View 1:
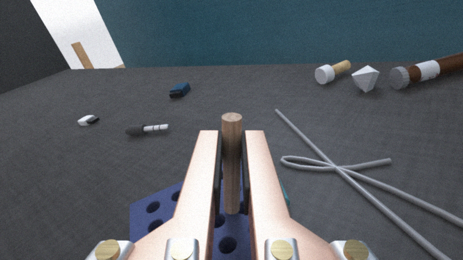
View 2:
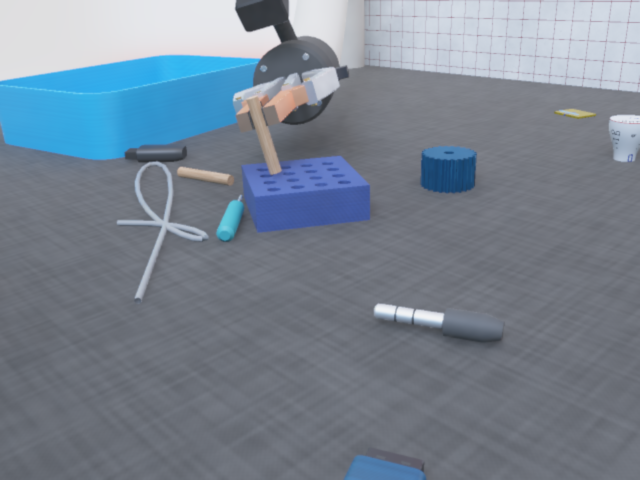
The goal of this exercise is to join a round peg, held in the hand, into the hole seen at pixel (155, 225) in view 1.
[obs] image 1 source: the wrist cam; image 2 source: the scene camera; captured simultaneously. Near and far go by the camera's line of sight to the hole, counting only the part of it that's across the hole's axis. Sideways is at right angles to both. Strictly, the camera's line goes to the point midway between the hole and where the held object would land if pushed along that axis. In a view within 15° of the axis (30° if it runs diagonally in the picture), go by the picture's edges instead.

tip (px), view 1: (231, 208)
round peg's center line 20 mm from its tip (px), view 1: (231, 175)
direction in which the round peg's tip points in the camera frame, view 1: [0.00, 0.86, 0.51]
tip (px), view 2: (275, 172)
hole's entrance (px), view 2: (338, 175)
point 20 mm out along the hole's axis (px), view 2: (337, 144)
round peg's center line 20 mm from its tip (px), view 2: (266, 142)
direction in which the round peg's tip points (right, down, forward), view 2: [0.27, 0.90, 0.35]
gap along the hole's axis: 2.0 mm
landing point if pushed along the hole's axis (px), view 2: (275, 175)
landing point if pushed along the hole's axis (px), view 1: (232, 210)
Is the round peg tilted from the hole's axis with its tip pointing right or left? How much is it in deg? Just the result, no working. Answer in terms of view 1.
12.7 deg left
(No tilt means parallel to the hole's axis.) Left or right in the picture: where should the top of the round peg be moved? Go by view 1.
Left
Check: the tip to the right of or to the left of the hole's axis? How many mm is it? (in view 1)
35.9 mm right
